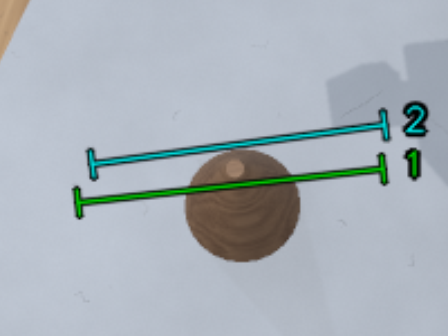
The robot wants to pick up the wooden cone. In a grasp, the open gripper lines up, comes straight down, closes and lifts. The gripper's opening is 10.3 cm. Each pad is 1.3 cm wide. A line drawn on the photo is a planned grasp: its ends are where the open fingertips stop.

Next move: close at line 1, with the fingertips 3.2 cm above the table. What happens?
It's held firmly, and lifts cleanly.
